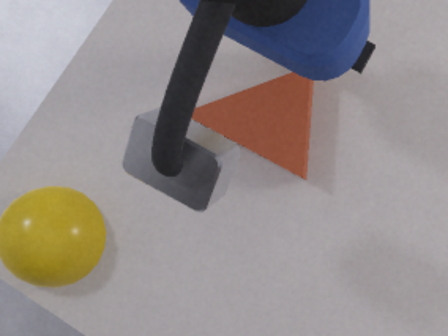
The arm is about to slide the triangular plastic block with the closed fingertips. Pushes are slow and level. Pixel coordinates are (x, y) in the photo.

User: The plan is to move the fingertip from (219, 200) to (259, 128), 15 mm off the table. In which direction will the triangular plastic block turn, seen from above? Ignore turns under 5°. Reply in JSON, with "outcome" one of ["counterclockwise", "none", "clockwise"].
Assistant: {"outcome": "none"}
